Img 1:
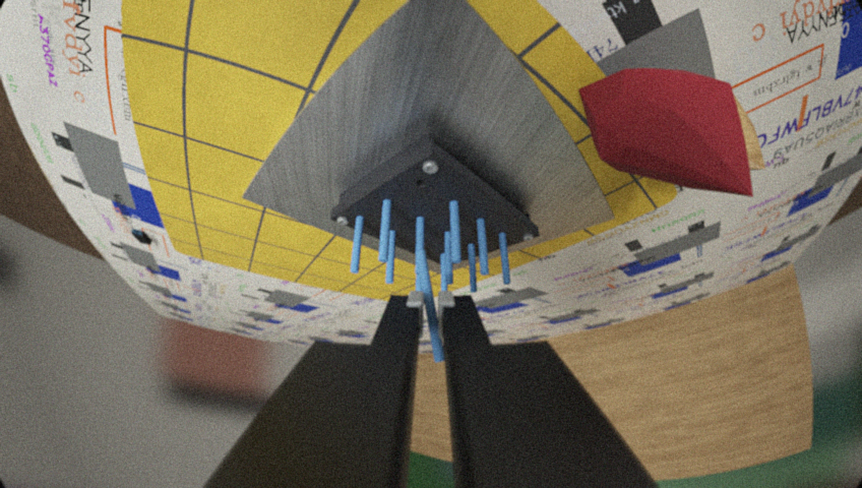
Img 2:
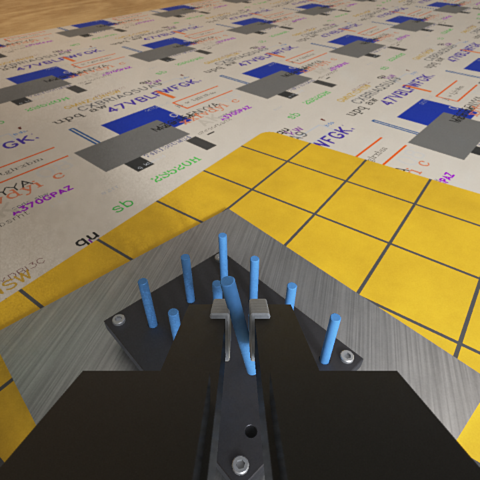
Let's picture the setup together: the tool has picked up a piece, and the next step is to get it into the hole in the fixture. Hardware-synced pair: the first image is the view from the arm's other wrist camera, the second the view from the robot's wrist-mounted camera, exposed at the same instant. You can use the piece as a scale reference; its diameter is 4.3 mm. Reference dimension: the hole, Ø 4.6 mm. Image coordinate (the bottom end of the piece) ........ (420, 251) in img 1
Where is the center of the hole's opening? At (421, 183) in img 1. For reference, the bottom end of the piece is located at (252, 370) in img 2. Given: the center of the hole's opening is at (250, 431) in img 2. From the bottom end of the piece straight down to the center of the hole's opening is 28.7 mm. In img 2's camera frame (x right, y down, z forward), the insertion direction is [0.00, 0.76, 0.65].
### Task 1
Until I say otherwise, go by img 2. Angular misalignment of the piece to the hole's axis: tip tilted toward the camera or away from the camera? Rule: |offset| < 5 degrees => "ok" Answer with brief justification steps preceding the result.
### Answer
Tip at (252, 370)
30 mm back along its center line: (237, 317)
If it were straight, that would be at (254, 317)
The difference has a component of 0.3 px away from the camera
At about 2.64 px/mm, that's 0.3 / 2.64 = 0.1 mm
Its rear end leans asin(0.1 / 30) = 0° that way
Answer: ok

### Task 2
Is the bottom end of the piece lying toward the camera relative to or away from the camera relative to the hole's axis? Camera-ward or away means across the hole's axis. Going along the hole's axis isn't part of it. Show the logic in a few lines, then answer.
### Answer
Img 2: tip at (252, 370), hole at (250, 431)
Img 1: tip at (420, 251), hole at (421, 183)
Let g be the gap along the axis, d the offset away from img 2's camera, and s the offset to the right in img 2
s ≈ -0.3 mm
In img 2 it looks 19.5 mm out along the axis: 0.38 g + 0.92 d = 19.5
In img 1 it looks 28.6 mm out along the axis: 0.81 g + 0.59 d - 0.02 s = 28.6
Solving: g = 28.4 mm, d = 9.5 mm
Answer: away

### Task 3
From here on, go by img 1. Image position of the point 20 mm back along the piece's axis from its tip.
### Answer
(428, 296)

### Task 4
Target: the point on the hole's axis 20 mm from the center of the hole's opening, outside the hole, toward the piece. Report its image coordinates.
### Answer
(420, 222)

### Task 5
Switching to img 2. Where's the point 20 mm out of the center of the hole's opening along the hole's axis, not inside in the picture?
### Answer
(251, 407)

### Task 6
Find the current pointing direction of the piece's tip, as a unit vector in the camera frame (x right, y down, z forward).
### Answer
[0.18, 0.76, 0.63]

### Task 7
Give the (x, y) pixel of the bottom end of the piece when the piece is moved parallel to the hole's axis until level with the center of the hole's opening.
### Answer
(251, 407)

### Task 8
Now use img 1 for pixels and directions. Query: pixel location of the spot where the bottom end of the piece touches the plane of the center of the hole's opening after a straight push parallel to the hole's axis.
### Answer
(421, 194)

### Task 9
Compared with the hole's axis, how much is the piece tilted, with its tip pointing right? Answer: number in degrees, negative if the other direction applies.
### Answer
-10

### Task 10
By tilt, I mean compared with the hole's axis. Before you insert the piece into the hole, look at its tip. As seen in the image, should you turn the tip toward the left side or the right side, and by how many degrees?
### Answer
The right side, 10 degrees
